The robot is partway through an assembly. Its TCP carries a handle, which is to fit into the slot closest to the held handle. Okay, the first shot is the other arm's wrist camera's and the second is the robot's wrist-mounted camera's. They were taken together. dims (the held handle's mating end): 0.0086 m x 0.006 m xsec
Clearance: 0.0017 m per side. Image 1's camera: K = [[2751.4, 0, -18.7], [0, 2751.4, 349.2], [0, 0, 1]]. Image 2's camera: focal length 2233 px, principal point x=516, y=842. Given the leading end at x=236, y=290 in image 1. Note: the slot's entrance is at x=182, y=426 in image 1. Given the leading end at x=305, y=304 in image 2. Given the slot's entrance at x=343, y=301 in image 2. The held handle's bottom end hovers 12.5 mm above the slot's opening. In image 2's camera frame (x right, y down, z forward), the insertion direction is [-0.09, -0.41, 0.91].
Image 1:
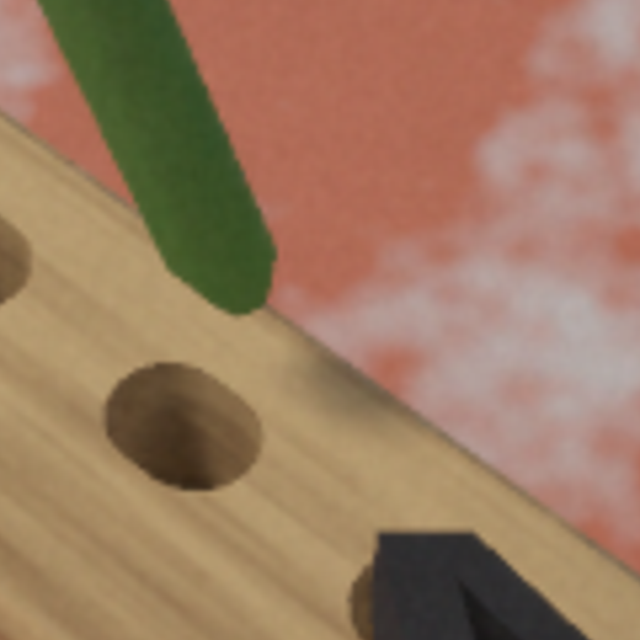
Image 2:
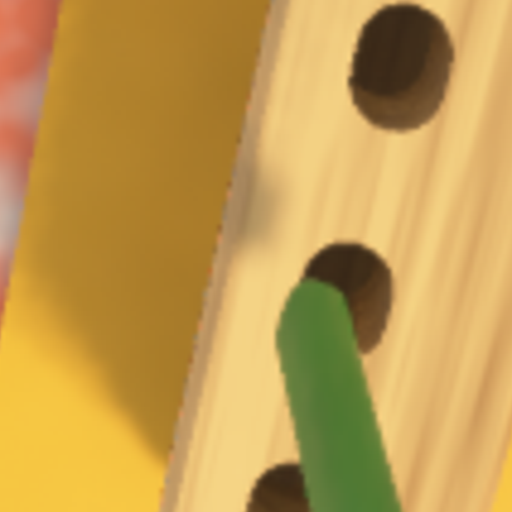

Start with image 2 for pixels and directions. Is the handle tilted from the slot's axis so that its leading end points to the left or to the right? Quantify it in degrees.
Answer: Left, 6 degrees

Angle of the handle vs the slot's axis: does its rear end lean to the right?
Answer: Yes

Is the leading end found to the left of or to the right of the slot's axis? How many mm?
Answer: Left, 3.7 mm

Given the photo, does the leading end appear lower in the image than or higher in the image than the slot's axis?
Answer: Higher

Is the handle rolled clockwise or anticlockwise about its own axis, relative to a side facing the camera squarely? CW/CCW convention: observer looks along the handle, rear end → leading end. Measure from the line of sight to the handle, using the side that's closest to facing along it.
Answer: Clockwise

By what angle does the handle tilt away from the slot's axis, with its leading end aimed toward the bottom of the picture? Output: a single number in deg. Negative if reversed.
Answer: -17

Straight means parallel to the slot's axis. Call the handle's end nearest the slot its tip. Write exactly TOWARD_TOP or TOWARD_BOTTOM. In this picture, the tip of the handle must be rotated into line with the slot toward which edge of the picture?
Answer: TOWARD_BOTTOM

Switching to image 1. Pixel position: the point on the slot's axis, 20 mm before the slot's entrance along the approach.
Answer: x=182, y=247

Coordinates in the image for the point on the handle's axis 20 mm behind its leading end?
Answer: x=143, y=89

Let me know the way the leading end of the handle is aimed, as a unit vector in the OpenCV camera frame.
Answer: [0.35, 0.61, 0.71]

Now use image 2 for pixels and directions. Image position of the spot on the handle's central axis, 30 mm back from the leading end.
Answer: x=346, y=472

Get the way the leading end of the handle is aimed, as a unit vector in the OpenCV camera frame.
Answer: [-0.18, -0.65, 0.74]

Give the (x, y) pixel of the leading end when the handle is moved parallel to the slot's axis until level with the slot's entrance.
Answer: x=305, y=281

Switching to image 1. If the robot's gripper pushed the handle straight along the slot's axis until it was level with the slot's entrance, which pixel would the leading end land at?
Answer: x=233, y=399
